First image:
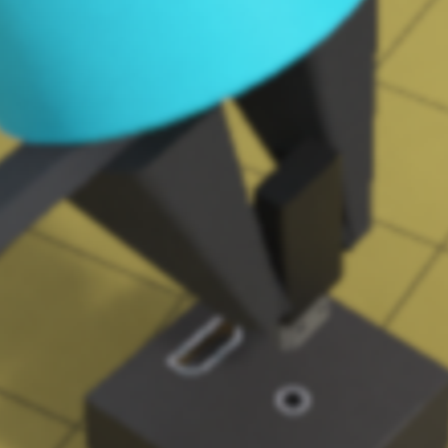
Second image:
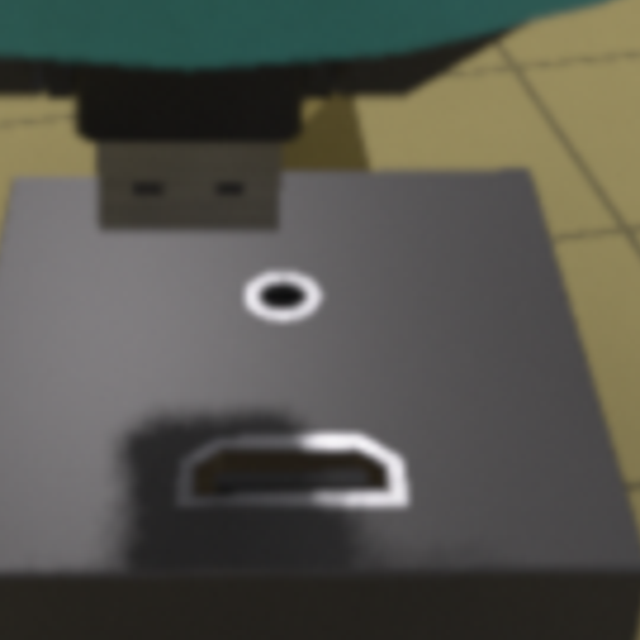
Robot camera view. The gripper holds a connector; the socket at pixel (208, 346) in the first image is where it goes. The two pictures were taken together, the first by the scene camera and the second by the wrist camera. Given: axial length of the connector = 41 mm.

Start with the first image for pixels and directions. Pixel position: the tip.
(303, 327)
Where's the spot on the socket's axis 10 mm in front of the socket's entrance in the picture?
(208, 310)
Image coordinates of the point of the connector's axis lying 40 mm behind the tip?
(297, 177)
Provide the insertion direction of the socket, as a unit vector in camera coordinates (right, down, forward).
[-0.07, 0.73, 0.68]
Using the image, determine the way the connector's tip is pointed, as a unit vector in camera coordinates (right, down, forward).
[-0.03, 0.72, 0.69]
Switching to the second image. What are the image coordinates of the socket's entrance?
(290, 470)
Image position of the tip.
(188, 216)
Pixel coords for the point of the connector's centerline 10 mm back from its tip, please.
(188, 106)
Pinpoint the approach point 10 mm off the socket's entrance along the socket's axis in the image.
(290, 365)
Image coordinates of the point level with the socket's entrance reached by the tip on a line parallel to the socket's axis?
(193, 327)
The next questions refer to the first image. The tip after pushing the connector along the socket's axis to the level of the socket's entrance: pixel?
(302, 366)
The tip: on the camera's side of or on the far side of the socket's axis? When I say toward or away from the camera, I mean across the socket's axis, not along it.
camera's side
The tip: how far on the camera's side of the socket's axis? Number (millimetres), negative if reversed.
5.3
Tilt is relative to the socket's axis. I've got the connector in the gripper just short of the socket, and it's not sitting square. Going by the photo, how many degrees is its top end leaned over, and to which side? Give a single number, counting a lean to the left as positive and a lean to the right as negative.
2.4°
